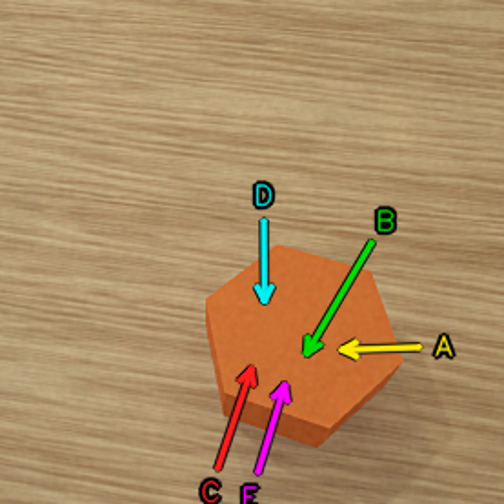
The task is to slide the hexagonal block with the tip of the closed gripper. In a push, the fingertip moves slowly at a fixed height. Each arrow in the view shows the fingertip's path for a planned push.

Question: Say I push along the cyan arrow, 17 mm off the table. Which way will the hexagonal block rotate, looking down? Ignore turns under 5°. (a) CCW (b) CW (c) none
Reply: a
